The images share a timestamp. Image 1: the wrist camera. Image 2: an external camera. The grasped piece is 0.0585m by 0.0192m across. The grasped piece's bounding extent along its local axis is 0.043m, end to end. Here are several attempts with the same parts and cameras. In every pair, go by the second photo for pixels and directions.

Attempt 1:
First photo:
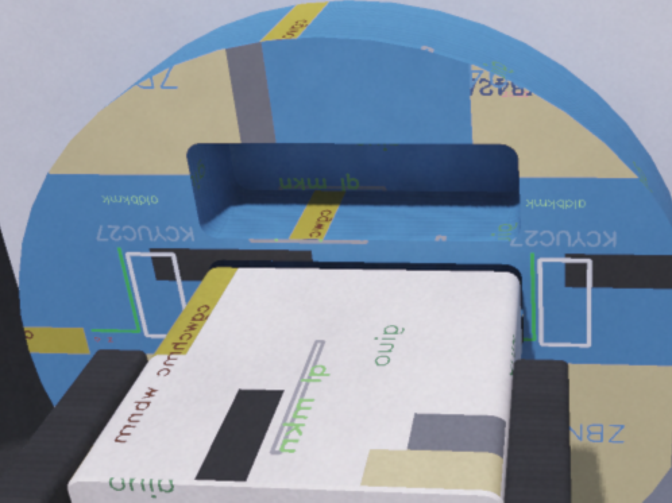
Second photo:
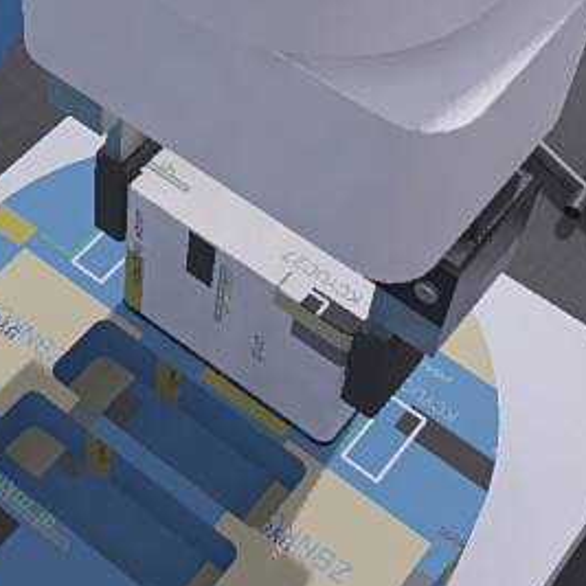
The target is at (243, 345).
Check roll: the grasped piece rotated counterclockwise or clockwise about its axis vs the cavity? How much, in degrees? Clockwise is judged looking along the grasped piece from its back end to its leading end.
0°
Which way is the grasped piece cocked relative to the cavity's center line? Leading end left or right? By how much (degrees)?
0°
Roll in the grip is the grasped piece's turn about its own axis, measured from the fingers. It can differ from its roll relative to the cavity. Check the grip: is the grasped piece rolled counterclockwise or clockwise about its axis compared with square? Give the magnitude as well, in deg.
0°
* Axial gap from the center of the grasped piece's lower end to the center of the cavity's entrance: 0.15 cm

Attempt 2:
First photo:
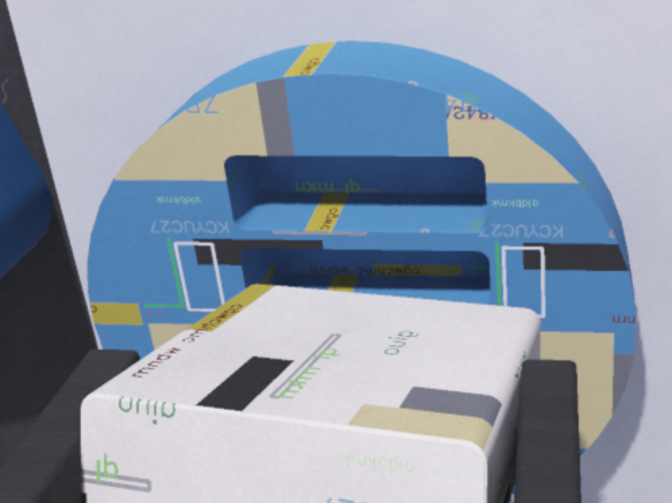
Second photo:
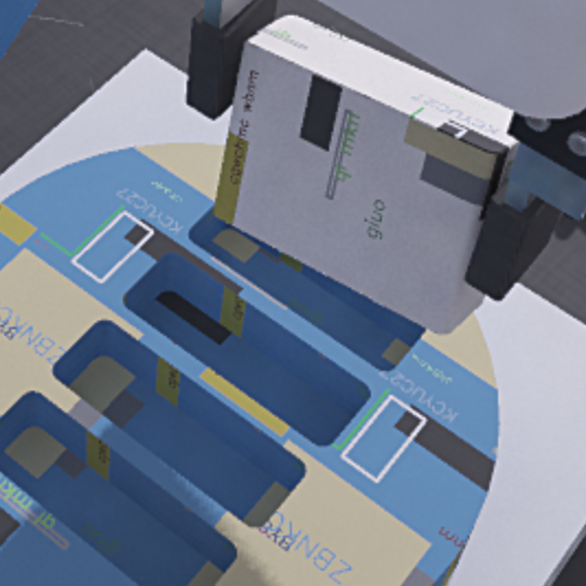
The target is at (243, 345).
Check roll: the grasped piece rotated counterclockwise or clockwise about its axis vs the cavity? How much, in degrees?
0°
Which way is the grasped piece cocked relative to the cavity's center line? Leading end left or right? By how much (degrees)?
Left, 1°
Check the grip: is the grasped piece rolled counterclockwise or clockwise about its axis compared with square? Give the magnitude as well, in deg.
Clockwise, 1°
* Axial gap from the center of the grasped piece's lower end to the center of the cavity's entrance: 3.34 cm

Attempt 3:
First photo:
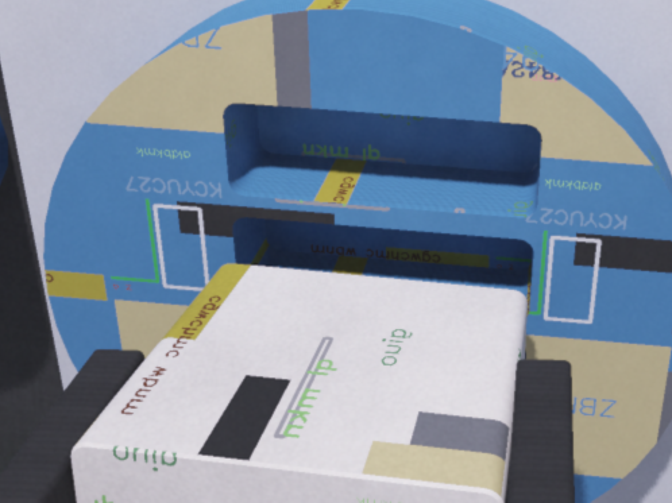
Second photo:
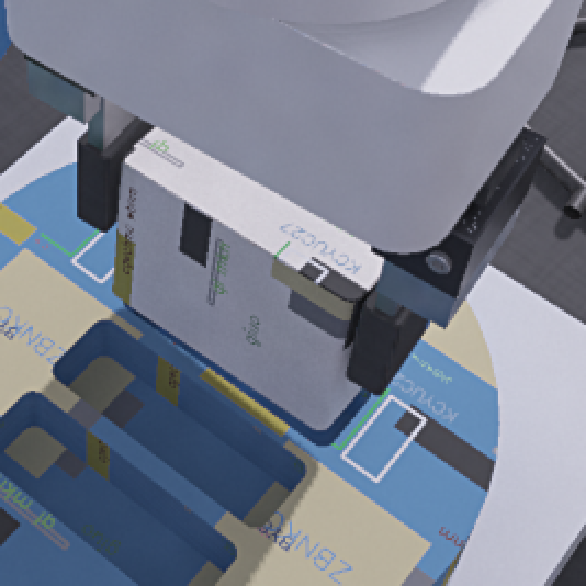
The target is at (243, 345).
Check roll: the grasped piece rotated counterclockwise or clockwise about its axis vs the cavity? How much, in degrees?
Counterclockwise, 1°
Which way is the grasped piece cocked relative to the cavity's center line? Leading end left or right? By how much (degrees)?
Left, 1°
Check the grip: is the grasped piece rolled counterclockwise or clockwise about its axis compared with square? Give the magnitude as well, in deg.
Clockwise, 4°
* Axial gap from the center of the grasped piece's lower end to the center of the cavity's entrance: 0.93 cm

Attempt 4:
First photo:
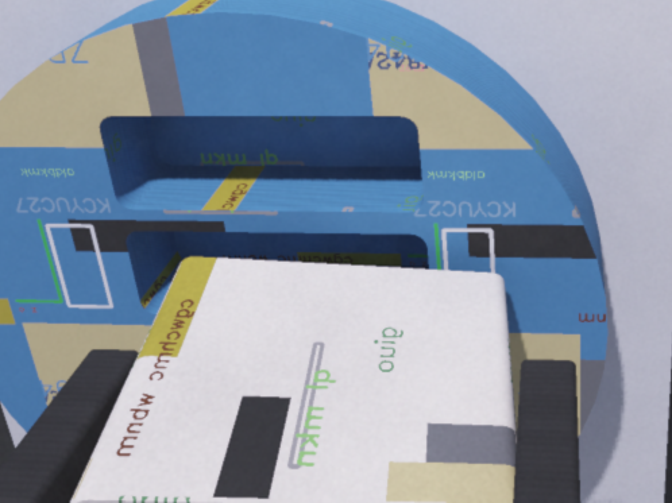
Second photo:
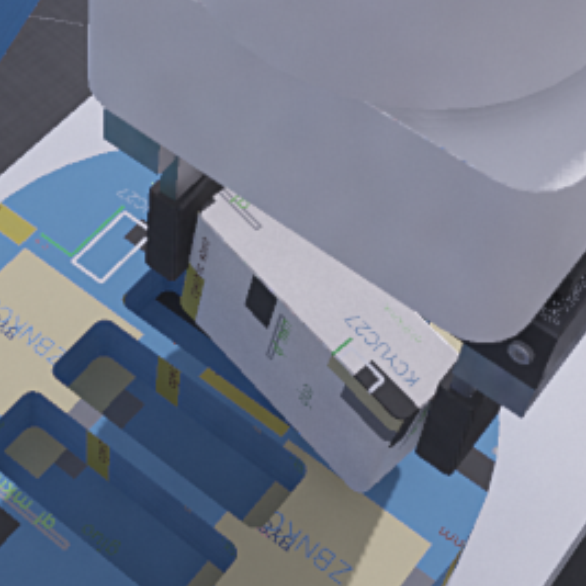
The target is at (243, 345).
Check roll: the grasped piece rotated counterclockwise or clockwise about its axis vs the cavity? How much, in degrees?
Clockwise, 9°
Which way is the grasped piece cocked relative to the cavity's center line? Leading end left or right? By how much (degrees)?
Left, 4°
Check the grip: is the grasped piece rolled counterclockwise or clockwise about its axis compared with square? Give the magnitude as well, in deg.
Clockwise, 9°
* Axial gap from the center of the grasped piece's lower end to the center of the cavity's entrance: 0.62 cm

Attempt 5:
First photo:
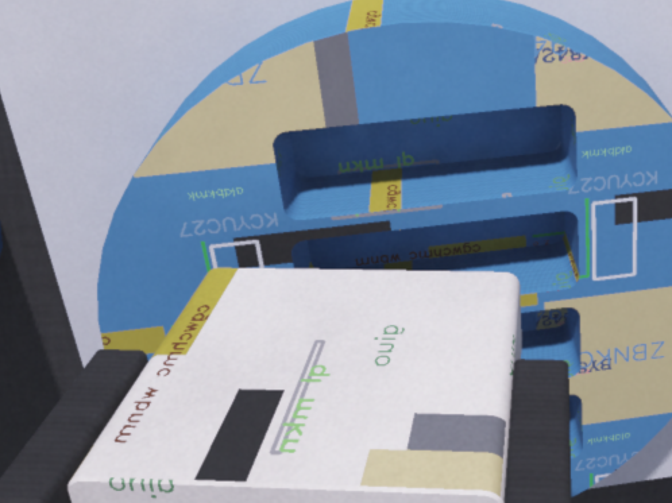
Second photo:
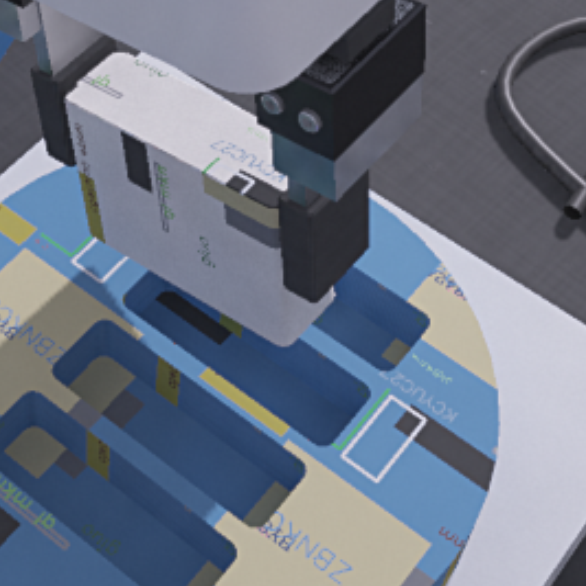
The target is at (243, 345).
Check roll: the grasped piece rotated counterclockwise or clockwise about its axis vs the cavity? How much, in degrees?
Clockwise, 1°
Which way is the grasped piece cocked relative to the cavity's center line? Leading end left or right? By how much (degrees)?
Right, 9°
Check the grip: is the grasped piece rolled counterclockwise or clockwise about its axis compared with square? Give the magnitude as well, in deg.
0°
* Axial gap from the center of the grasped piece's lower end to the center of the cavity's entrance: 1.53 cm

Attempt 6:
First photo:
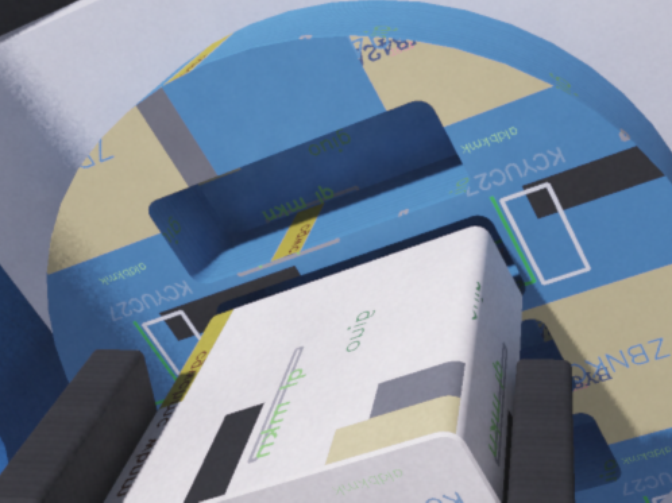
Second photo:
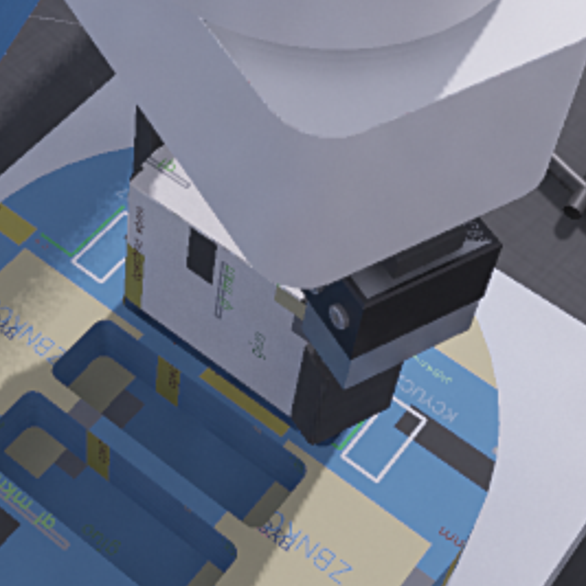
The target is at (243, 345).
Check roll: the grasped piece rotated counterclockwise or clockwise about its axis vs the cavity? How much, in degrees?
0°
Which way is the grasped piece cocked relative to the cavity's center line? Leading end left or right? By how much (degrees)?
0°
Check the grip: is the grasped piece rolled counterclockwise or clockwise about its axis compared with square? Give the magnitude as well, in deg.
Counterclockwise, 22°
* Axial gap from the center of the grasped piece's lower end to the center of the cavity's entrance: 0.28 cm
